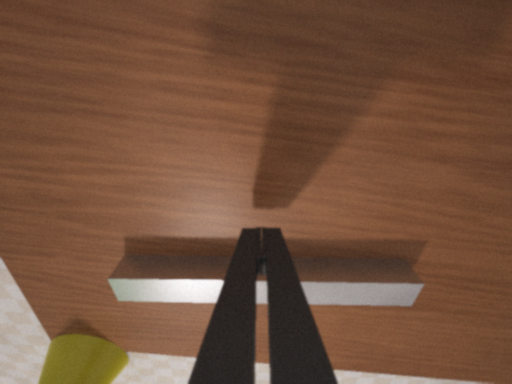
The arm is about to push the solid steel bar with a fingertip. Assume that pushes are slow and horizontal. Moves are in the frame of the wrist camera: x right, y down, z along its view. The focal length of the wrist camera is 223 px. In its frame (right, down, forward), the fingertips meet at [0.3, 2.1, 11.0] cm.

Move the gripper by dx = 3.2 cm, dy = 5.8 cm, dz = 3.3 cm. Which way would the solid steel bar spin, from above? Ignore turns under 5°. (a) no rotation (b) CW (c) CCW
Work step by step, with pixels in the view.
The push goes from [261, 235] to [309, 315].
In the view, it goes mostly down.
The center of mass is at [264, 279]. Projected to the push's height, it's at [264, 286].
The push's line passes right of the center of mass.
Pushing down, right of the center of mass, turns it clockwise.
Answer: b

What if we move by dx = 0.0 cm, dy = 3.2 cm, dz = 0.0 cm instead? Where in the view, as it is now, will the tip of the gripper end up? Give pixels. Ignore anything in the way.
[261, 300]

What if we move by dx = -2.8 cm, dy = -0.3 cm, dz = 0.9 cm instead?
[207, 226]

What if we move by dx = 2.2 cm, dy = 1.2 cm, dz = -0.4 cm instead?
[308, 261]

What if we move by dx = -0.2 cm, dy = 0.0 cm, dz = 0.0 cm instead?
[256, 235]

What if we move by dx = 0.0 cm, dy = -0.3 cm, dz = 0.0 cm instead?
[261, 228]
